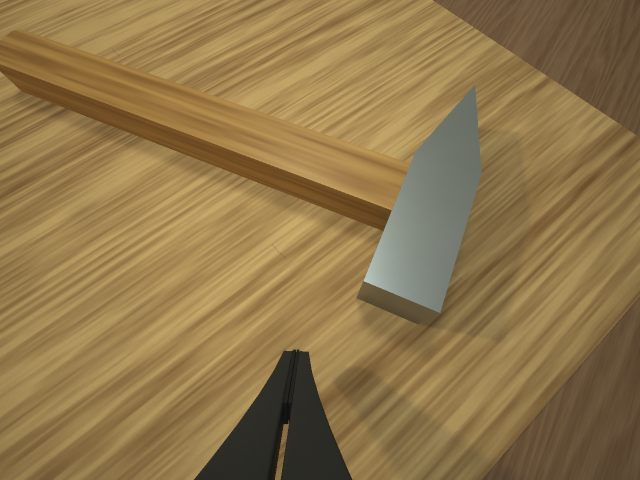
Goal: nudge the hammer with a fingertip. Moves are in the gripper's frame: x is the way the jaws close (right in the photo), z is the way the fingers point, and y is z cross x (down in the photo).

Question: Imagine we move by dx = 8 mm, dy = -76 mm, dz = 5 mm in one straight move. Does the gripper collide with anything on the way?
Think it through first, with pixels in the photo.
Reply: Path of the gripper's tip: [296, 358] to [322, 144]
Height above the table: 18 mm to 60 mm
Nothing is in the way.
Answer: No.

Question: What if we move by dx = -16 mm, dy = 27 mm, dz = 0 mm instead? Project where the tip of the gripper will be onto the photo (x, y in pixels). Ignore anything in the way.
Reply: [254, 416]

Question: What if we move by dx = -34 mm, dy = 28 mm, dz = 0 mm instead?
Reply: [209, 417]
